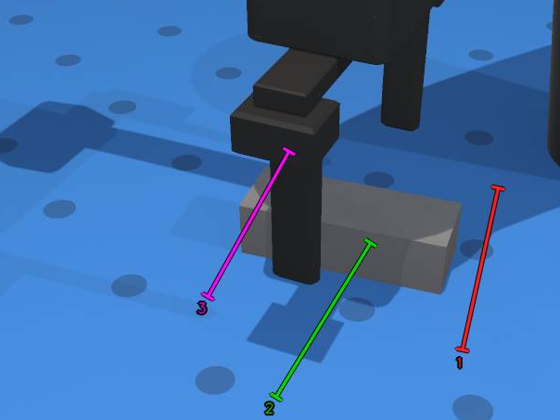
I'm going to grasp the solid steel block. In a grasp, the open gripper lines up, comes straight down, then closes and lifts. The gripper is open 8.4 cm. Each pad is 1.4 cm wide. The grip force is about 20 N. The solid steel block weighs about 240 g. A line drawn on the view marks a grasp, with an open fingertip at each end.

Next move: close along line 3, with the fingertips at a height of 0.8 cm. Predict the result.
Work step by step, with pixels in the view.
Open fingertips: (207, 296) and (289, 151)
Way in: clear.
The fingers overlap it by 1.1 cm from their tips.
Width at the pads: 2.3 cm
Once gripped, the pads press on it head-on.
Weight: about 240 g
Center of mass: (350, 228), 3.1 cm horizontally from the middle of where it's gripped
The pads can hold that.
Answer: It's held firmly, and lifts cleanly.
